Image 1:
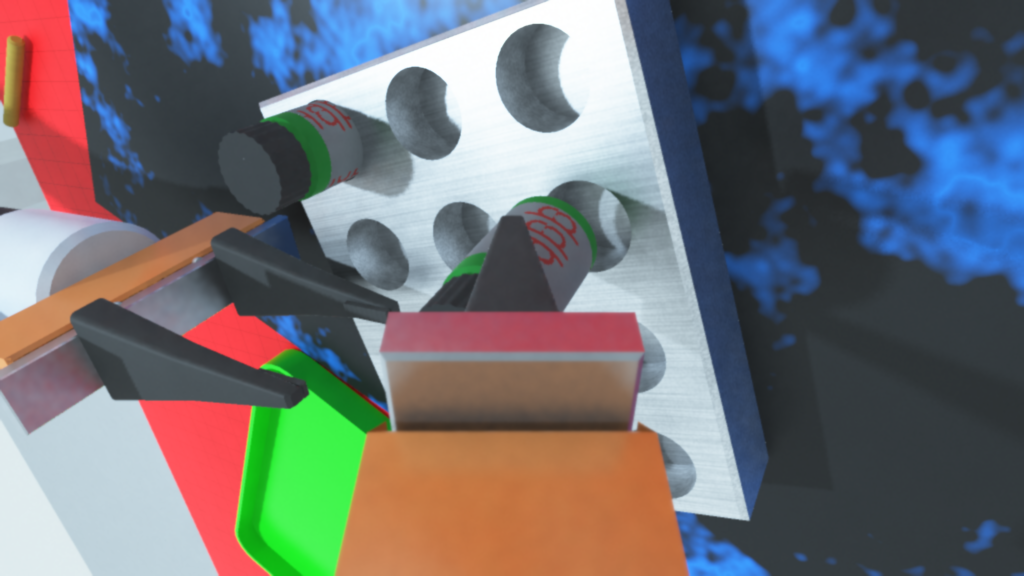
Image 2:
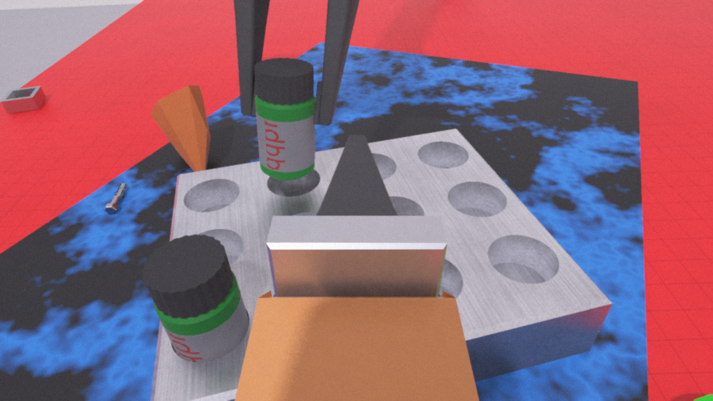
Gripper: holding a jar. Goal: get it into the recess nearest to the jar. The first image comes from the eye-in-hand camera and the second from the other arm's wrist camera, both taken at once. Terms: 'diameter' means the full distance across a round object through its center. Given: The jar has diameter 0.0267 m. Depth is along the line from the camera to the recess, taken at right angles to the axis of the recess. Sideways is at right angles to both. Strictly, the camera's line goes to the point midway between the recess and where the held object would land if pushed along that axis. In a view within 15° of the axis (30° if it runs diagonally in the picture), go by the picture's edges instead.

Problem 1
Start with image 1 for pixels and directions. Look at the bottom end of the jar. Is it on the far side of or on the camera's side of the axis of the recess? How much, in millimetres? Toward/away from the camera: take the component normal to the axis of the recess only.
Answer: far side, 2.5 mm
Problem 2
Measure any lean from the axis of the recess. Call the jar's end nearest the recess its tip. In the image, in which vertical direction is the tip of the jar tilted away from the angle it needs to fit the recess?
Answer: Up
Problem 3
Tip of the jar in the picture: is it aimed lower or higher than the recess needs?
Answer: higher
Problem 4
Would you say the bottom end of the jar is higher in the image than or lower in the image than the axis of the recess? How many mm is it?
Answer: higher, 3.9 mm
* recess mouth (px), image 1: (584, 227)
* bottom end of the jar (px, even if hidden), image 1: (552, 237)
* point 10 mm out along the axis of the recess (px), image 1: (569, 242)
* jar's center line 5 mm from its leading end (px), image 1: (545, 246)
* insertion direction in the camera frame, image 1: [0.49, -0.45, 0.75]
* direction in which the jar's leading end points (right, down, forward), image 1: [0.43, -0.54, 0.73]
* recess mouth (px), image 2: (293, 180)
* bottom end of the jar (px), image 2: (287, 168)
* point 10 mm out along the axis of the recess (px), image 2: (291, 164)
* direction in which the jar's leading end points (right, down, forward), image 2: [-0.06, 0.82, 0.57]
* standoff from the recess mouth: 10.7 mm
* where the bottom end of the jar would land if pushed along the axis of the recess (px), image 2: (290, 185)
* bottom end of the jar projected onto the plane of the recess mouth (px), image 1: (569, 222)
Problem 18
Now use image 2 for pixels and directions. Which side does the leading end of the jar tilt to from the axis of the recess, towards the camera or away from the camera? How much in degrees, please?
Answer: towards, 2°
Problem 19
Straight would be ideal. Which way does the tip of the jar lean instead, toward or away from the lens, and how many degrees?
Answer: Toward the lens, 2°
